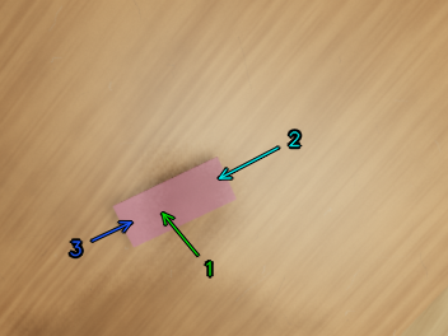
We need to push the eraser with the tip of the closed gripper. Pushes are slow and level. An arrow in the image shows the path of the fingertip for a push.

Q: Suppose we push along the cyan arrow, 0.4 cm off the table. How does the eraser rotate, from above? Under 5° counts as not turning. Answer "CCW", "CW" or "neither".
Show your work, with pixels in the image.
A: The push goes from [278, 147] to [219, 178].
In the image, it goes mostly left.
The center of mass is at [175, 201].
The push's line passes through the center of mass.
Pushing left, through the center of mass, slides it with almost no turn.
Answer: neither
